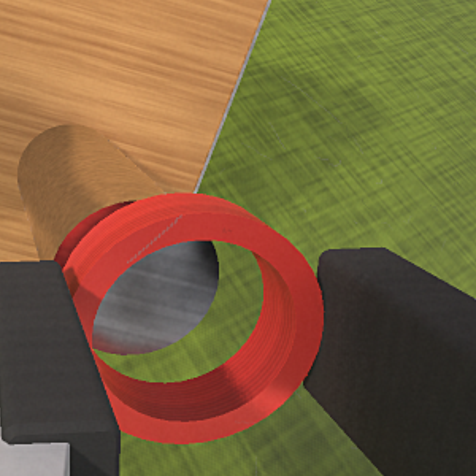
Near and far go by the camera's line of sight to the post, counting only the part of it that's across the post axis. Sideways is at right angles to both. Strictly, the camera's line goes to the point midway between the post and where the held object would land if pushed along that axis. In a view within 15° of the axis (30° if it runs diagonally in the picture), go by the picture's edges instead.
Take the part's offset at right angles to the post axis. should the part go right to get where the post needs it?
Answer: no
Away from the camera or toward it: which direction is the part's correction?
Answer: Toward the camera.
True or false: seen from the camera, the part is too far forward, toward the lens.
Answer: False
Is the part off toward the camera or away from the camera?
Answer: away from the camera
